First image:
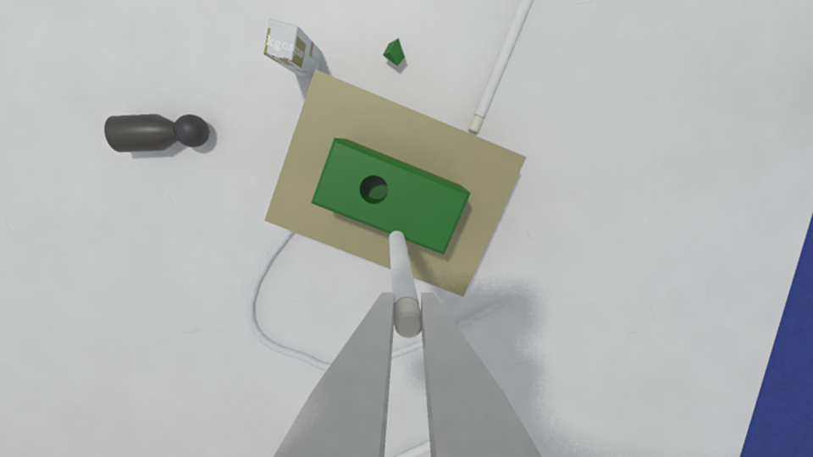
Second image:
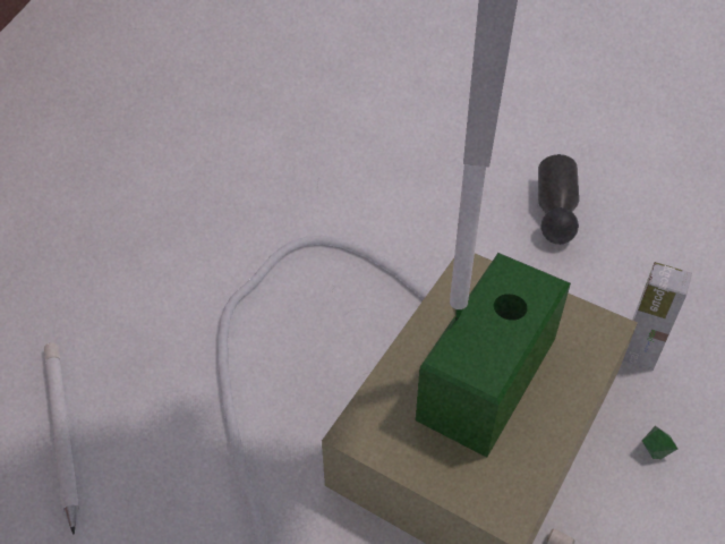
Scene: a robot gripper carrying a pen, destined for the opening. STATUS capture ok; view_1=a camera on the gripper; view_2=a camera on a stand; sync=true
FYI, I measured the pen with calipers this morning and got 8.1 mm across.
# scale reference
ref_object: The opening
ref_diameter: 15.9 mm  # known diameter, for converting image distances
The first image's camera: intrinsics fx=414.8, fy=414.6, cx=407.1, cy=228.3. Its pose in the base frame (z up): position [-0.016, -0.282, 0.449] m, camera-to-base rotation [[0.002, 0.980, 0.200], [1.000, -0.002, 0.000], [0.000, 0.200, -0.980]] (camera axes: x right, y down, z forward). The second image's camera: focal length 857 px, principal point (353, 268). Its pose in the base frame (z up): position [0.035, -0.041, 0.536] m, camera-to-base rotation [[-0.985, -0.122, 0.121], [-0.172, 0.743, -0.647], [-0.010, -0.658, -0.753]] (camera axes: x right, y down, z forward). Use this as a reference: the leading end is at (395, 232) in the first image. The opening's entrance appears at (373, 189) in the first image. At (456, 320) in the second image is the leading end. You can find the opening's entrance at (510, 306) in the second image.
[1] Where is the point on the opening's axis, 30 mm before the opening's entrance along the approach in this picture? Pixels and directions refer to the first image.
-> (368, 196)
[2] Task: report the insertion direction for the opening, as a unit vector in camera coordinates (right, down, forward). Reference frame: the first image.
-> [0.00, -0.20, 0.98]
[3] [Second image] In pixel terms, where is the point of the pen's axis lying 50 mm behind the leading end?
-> (464, 252)
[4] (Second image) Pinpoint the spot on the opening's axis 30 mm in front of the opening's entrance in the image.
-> (519, 264)
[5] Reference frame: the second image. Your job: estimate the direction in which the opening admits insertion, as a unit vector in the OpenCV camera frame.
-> [0.01, 0.66, 0.75]
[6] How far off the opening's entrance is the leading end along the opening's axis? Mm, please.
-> 0.2 mm
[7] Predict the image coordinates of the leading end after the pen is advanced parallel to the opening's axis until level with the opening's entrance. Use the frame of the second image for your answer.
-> (456, 320)
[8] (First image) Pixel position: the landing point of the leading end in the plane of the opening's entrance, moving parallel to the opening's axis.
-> (395, 232)
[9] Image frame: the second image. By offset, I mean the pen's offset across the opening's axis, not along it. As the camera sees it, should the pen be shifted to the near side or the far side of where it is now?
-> the far side
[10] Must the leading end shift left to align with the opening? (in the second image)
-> No
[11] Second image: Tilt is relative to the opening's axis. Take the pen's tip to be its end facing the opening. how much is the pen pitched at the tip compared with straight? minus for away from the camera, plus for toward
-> -3°
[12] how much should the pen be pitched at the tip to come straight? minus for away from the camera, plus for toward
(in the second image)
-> +3°
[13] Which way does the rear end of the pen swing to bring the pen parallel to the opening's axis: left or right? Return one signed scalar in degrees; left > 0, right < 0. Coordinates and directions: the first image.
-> +3
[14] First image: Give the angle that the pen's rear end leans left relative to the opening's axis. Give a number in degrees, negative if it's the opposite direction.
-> -3
